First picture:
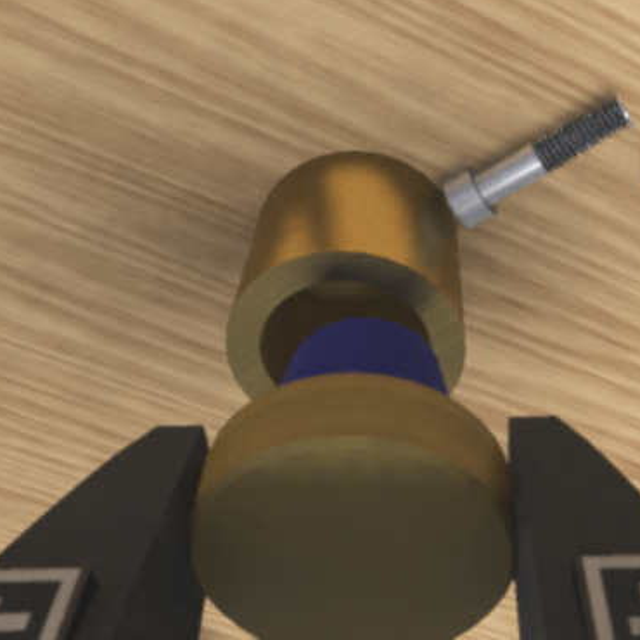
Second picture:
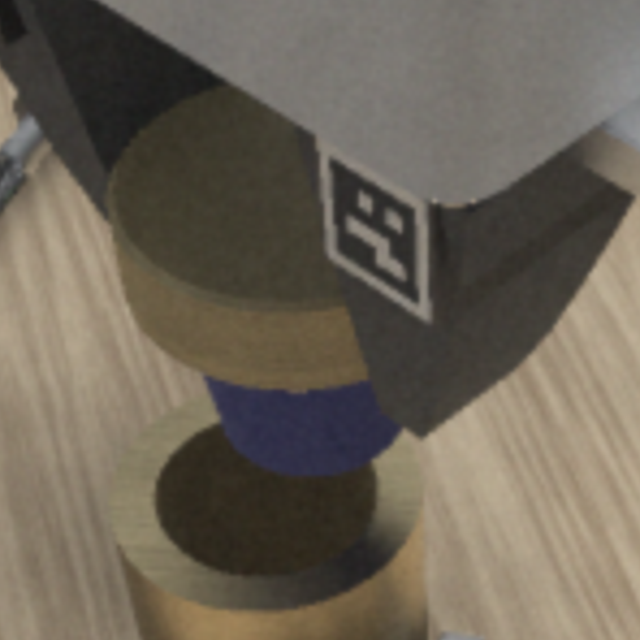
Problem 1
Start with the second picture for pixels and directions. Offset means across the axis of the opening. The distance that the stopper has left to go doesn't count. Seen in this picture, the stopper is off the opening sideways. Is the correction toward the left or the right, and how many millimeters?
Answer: Toward the left, 8.4 mm
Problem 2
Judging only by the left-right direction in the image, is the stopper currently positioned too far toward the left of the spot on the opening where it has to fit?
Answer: No
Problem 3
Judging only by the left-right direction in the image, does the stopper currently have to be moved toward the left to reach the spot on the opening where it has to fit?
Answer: Yes
